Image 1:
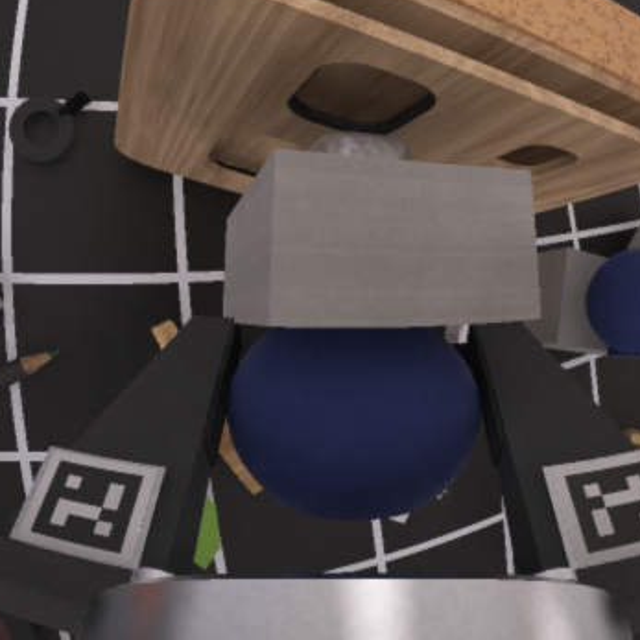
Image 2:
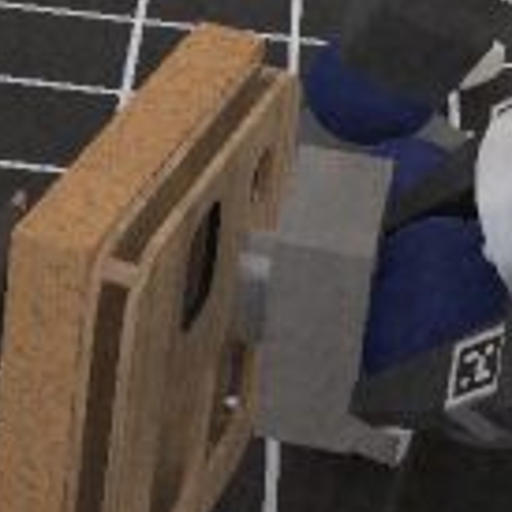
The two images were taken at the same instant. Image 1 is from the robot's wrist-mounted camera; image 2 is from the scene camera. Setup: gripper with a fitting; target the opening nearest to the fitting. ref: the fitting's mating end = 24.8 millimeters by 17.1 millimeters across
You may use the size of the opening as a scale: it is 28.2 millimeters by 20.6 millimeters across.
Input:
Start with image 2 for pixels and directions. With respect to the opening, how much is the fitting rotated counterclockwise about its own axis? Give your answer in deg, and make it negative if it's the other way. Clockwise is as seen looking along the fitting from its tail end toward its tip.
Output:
6

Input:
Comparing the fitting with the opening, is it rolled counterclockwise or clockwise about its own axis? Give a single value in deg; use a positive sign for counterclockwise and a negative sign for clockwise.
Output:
6

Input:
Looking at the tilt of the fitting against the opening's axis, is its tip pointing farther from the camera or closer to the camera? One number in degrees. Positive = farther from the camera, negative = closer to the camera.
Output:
-7

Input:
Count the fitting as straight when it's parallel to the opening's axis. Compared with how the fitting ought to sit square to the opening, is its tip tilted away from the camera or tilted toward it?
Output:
Toward it

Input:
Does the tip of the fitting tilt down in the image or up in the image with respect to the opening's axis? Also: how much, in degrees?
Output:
down, 6°

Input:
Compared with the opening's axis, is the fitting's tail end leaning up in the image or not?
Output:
yes

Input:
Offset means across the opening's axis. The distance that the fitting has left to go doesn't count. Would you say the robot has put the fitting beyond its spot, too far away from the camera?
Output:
Yes

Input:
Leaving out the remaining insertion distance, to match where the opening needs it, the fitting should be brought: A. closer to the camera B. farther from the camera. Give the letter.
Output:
A

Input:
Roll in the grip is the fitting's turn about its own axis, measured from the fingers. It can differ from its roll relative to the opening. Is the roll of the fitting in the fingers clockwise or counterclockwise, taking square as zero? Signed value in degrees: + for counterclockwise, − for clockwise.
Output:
-18
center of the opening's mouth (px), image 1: (357, 104)
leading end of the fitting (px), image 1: (351, 153)
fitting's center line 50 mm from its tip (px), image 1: (351, 433)
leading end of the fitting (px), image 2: (238, 282)
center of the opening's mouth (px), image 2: (201, 266)
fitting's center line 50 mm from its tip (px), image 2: (454, 320)
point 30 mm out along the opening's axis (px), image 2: (324, 302)
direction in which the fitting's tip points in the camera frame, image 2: [-0.98, -0.15, 0.13]
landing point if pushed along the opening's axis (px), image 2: (202, 271)
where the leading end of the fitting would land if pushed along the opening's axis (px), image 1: (359, 109)
